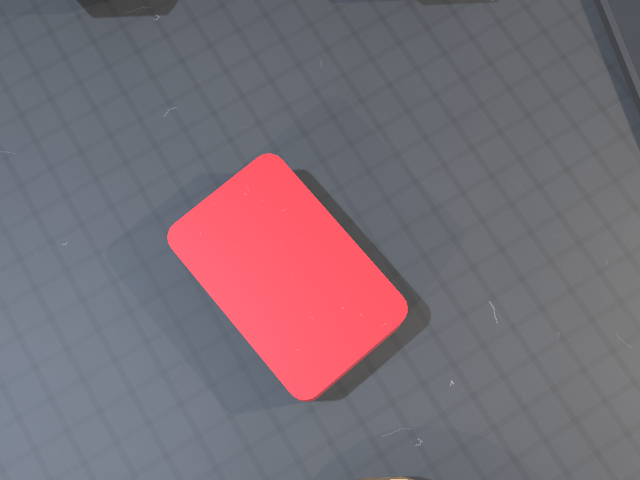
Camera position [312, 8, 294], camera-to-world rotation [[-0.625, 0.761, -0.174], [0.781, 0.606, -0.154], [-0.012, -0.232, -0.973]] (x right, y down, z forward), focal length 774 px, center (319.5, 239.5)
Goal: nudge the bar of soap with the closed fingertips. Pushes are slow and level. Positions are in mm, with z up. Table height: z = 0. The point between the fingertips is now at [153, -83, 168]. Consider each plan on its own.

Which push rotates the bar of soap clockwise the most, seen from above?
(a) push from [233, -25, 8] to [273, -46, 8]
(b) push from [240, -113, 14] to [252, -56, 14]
(b)
